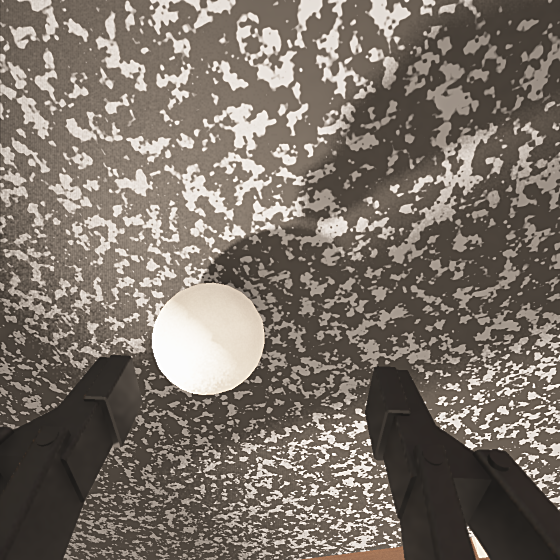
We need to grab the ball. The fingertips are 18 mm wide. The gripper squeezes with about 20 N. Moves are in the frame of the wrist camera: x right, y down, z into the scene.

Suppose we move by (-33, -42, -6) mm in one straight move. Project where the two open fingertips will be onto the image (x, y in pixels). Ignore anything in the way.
(20, 248) and (262, 257)

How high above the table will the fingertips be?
48 mm

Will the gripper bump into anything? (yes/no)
no

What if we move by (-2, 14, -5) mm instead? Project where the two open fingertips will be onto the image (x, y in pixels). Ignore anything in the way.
(126, 428) and (367, 440)

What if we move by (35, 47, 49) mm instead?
(257, 452) and (419, 459)

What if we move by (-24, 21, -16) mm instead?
(26, 474) and (295, 487)

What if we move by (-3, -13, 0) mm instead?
(128, 339) and (358, 349)

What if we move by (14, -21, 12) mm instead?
(189, 311) and (398, 319)

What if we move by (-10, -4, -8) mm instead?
(93, 375) and (341, 386)

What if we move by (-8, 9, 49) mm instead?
(162, 370) and (324, 377)
